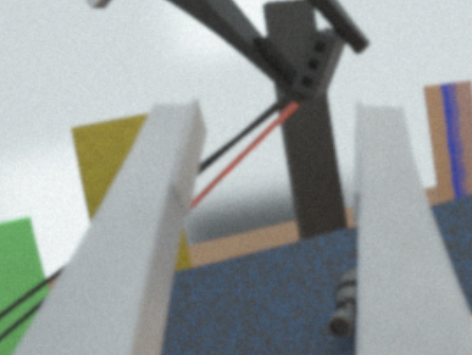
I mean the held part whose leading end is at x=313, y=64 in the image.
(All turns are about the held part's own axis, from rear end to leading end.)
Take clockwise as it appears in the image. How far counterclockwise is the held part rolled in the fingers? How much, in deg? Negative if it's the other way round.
27
